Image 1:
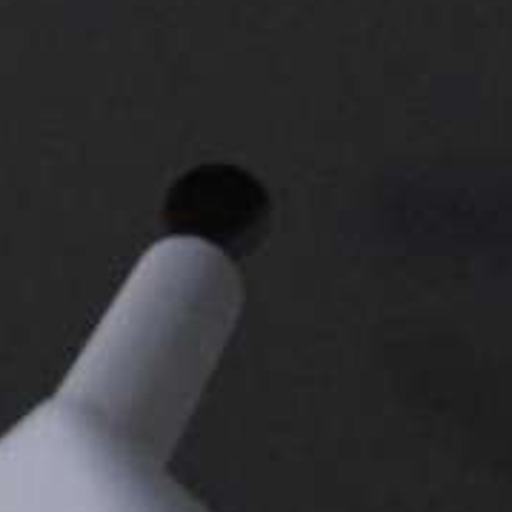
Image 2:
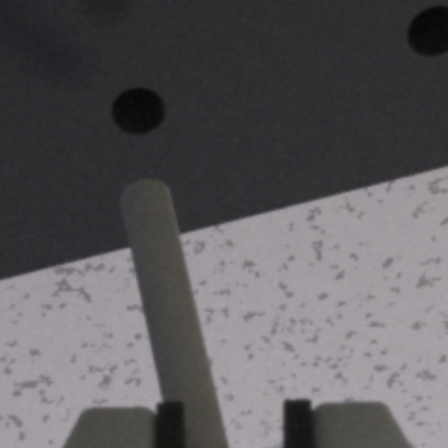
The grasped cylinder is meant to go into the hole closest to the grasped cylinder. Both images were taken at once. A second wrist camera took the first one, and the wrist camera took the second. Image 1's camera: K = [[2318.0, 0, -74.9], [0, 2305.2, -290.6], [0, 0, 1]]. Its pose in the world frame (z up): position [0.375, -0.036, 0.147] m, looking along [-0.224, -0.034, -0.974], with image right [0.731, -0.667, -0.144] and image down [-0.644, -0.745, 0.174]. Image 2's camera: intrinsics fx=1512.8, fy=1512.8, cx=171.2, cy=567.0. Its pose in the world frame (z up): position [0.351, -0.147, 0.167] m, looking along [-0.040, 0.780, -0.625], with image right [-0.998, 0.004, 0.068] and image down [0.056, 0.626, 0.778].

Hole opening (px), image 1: (219, 215)
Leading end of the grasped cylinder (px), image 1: (190, 286)
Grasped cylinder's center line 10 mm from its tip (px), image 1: (134, 387)
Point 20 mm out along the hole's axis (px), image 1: (208, 426)
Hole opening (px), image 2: (137, 111)
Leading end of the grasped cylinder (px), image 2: (144, 195)
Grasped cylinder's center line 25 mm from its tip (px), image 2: (194, 422)
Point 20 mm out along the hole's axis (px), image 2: (151, 252)
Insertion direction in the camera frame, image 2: [-0.07, -0.78, 0.62]
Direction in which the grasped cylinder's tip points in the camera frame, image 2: [-0.17, -0.85, 0.50]
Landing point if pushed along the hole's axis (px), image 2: (138, 125)
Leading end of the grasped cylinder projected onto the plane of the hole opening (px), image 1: (197, 191)

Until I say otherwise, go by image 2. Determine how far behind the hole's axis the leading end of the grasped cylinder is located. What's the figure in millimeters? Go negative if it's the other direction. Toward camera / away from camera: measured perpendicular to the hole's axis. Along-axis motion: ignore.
1.5

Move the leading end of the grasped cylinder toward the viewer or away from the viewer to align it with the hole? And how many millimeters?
Toward, 1.5 mm

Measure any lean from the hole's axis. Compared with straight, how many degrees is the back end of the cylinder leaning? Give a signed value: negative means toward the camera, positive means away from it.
+8.5°

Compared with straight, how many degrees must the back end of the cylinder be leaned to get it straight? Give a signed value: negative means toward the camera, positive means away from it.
-8.5°

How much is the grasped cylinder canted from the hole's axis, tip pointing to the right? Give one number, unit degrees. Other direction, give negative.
-5.3

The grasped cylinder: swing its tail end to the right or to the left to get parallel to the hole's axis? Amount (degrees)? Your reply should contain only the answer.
Left, 5.3°

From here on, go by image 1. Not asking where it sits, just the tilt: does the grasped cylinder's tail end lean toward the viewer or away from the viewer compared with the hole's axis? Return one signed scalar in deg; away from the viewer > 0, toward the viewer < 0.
-1.7

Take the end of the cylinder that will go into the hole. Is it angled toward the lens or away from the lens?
Away from the lens
